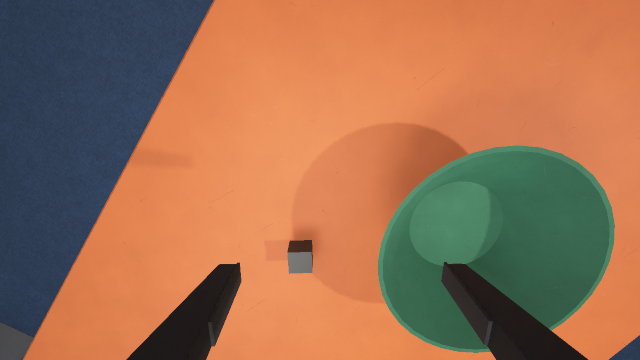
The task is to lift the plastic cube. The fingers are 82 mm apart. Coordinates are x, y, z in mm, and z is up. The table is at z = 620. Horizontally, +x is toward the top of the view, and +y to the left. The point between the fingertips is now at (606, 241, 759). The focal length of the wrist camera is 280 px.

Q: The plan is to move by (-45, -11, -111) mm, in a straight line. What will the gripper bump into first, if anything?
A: The bowl

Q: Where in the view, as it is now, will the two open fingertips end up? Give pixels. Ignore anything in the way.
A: (293, 238) and (391, 238)

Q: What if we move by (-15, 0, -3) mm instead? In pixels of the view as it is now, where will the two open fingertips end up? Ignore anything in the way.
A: (245, 297) and (434, 297)

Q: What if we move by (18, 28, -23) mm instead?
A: (190, 208) and (366, 208)

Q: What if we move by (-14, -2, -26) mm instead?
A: (260, 265) and (421, 265)

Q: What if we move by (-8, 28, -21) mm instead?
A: (195, 261) and (363, 261)
